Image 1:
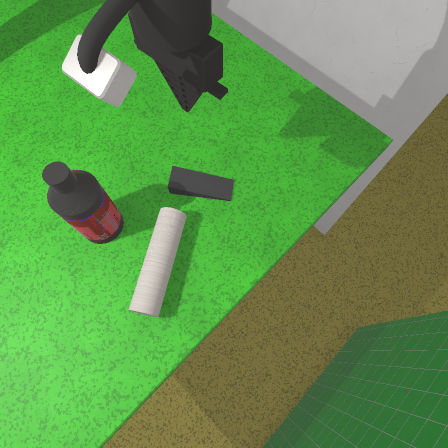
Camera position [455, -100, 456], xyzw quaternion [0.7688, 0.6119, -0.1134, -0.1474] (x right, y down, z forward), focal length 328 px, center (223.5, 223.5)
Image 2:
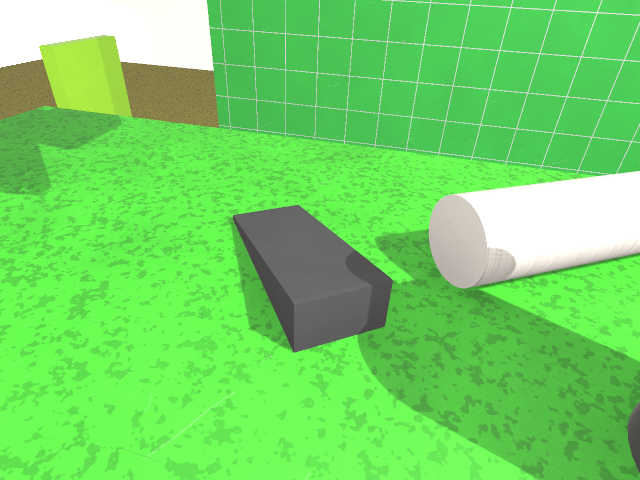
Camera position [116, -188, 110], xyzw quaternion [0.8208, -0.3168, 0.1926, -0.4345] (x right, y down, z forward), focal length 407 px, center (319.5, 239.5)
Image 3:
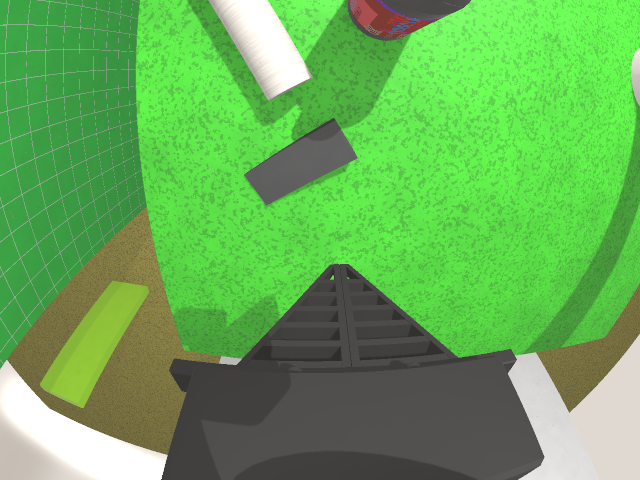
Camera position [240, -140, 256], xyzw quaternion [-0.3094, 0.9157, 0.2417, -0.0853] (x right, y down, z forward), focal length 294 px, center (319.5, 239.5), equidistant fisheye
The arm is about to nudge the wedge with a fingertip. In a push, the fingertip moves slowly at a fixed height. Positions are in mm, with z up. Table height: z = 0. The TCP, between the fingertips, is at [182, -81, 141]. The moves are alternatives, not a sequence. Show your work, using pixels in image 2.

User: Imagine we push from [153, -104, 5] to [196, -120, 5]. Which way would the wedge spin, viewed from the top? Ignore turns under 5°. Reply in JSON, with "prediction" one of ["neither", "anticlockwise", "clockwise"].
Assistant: Center of mass: [306, 266]
Path: [209, 365] to [339, 329]
Looking along the push, its line passes 35 mm right of the center of mass.
Pushing on the right turns it counterclockwise.
Answer: {"prediction": "anticlockwise"}

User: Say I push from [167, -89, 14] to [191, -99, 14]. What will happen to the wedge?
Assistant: Center of mass: [306, 266]
Path: [219, 301] to [291, 285]
Looking along the push, its line passes 17 mm right of the center of mass.
Pushing on the right turns it counterclockwise.
Answer: It slides, and turns counterclockwise by about 10° (seen from above).

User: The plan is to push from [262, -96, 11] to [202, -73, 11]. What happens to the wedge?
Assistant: Center of mass: [306, 266]
Path: [401, 226] to [272, 251]
Looking along the push, its line passes 11 mm right of the center of mass.
Pushing on the right turns it counterclockwise.
Answer: It slides, and turns counterclockwise by about 35° (seen from above).

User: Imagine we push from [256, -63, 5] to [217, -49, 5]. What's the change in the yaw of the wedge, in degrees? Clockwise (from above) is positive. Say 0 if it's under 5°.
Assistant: Center of mass: [306, 266]
Path: [341, 214] to [266, 228]
Looking along the push, its line passes 39 mm right of the center of mass.
Pushing on the right turns it counterclockwise.
Answer: -27

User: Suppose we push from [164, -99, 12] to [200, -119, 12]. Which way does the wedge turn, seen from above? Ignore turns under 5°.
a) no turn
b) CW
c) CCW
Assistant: Center of mass: [306, 266]
Path: [227, 325] to [346, 307]
Looking along the push, its line passes 32 mm right of the center of mass.
Pushing on the right turns it counterclockwise.
Answer: c
